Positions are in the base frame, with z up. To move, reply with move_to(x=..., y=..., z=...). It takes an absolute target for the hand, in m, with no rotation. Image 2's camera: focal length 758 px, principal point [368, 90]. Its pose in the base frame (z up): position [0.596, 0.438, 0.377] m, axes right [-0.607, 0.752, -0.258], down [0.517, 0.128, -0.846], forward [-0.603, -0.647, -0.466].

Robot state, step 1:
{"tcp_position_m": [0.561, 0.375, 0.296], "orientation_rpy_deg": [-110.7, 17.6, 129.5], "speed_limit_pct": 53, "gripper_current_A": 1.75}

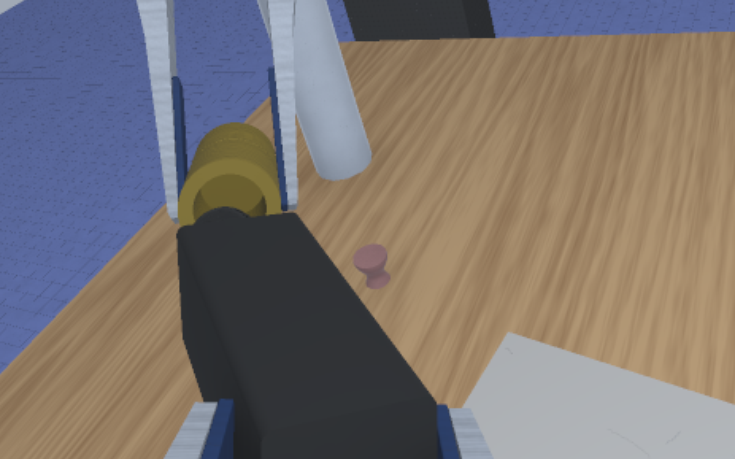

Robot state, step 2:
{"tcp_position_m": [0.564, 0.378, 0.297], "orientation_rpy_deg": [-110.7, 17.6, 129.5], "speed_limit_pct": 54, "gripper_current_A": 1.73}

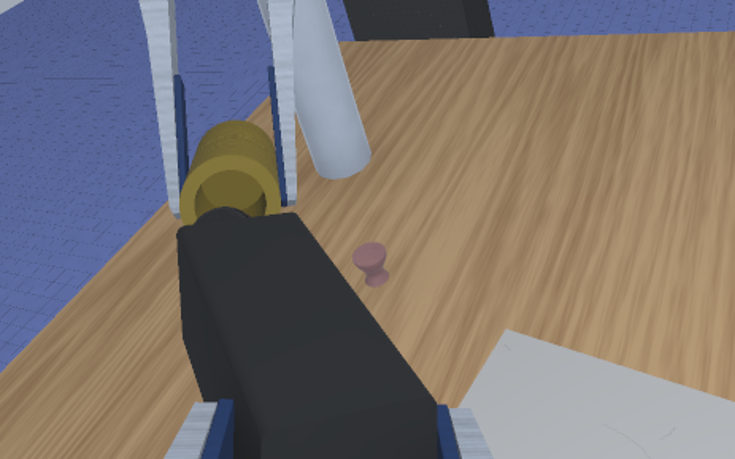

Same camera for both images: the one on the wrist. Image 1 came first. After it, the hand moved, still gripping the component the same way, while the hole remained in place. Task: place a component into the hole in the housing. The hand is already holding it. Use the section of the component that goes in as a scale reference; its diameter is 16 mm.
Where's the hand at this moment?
[0.564, 0.378, 0.297]
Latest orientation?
[-110.7, 17.6, 129.5]
